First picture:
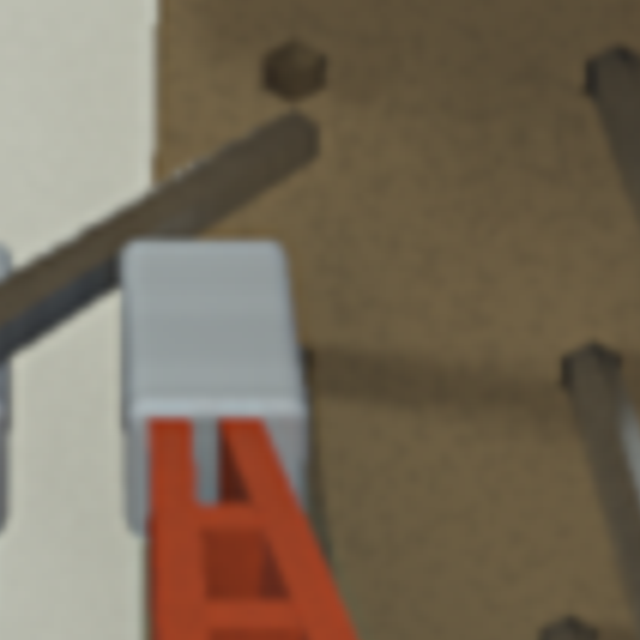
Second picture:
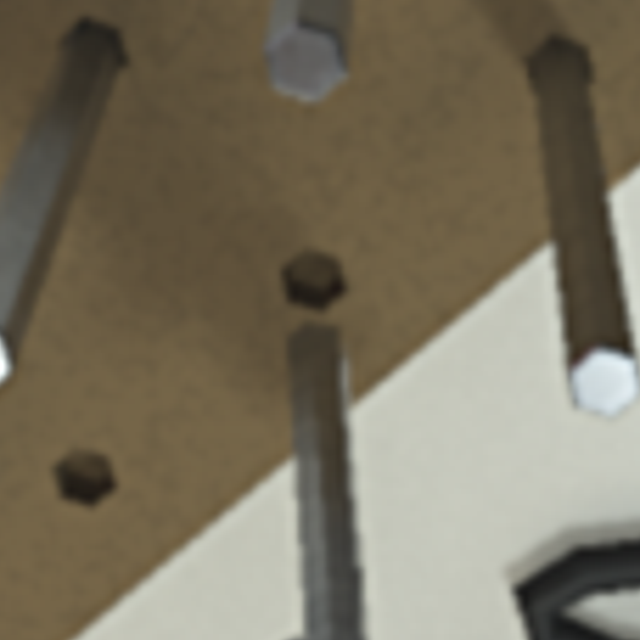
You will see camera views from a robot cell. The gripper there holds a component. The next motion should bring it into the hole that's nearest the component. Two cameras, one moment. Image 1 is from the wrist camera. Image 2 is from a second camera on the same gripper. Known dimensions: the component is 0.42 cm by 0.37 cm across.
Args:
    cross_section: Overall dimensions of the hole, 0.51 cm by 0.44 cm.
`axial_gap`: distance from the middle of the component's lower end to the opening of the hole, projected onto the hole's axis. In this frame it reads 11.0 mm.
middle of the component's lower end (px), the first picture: (294, 138)
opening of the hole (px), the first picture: (293, 72)
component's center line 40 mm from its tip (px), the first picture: (83, 268)
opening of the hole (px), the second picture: (313, 280)
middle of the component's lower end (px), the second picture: (315, 340)
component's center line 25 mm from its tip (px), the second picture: (335, 620)
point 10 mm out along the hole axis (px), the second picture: (308, 331)
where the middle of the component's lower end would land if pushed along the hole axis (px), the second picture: (321, 284)
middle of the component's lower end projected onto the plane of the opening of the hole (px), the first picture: (285, 74)
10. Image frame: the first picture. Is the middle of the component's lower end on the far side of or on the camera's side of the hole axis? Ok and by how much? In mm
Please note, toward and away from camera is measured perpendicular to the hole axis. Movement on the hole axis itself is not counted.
far side, 0.1 mm
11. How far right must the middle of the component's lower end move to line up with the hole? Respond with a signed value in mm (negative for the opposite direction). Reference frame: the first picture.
0.6
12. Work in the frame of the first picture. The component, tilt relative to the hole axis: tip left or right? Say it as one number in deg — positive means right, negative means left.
18
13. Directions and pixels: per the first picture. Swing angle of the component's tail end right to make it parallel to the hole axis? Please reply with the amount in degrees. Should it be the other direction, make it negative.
18
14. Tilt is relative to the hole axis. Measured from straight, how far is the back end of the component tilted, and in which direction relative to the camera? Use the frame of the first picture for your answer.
16°, toward the camera
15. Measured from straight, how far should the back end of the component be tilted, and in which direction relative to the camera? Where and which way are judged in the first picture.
16°, away from the camera
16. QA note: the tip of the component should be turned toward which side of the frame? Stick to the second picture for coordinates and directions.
Right
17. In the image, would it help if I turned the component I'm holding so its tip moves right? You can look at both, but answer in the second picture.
Yes
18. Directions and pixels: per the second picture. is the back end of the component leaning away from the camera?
yes
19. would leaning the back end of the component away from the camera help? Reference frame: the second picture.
no
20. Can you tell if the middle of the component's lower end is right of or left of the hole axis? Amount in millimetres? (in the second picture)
right, 0.6 mm
